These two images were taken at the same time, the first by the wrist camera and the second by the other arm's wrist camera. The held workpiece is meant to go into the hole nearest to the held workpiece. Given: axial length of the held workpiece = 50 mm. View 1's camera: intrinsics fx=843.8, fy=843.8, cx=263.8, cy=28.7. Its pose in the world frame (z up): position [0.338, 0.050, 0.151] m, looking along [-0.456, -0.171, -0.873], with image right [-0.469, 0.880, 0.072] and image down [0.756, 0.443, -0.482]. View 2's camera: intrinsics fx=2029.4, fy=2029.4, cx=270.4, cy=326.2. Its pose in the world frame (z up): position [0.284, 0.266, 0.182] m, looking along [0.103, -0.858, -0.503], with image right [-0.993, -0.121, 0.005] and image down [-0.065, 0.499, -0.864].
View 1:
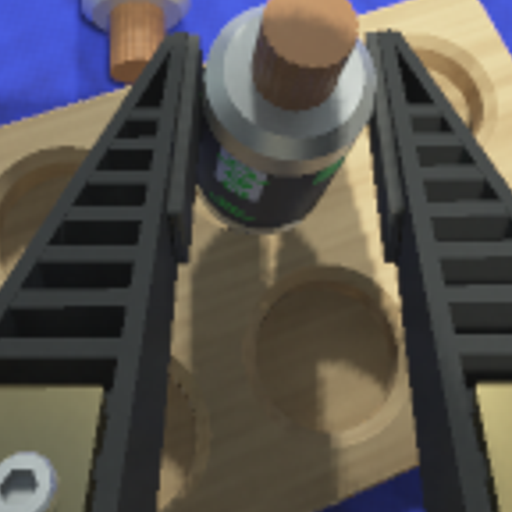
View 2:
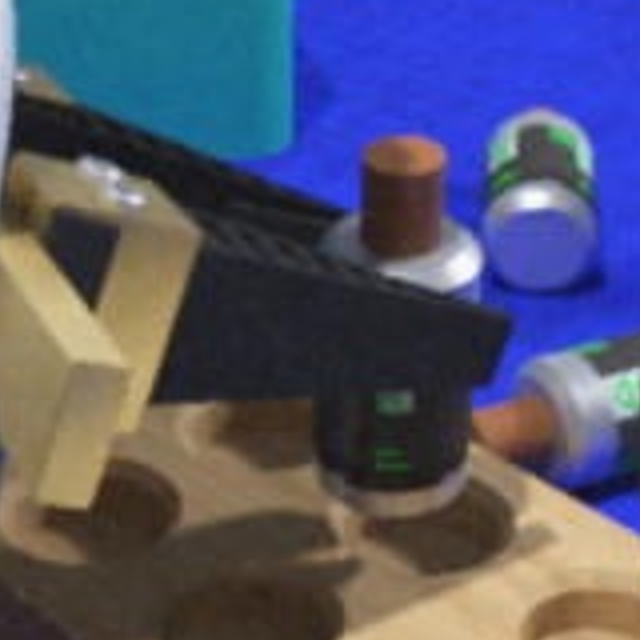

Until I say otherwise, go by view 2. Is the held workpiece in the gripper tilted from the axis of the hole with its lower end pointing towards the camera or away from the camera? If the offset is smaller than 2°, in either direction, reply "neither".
away
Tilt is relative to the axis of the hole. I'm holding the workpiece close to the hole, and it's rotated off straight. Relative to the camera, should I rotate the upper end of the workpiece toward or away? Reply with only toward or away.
away
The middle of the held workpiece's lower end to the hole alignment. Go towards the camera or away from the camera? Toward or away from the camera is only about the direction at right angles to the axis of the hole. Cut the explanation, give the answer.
away
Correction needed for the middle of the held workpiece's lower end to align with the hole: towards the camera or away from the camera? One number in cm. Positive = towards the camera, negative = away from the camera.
-0.3
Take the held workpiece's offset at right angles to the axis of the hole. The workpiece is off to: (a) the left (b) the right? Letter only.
a
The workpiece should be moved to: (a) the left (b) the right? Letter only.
b
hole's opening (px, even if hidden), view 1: (252, 157)
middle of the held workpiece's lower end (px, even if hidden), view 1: (258, 172)
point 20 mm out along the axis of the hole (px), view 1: (260, 110)
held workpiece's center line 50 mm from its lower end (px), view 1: (310, 24)
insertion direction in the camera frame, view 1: [-0.07, 0.48, 0.87]
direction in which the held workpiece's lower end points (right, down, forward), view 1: [-0.12, 0.46, 0.88]
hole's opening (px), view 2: (422, 518)
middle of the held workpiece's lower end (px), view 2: (389, 480)
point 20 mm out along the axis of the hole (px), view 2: (428, 397)
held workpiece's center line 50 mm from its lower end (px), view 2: (403, 157)
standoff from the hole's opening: 0.8 cm
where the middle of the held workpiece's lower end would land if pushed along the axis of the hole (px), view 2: (387, 528)
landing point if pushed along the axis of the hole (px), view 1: (255, 188)
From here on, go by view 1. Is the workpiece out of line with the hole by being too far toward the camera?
Yes
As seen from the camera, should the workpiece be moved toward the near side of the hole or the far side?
far
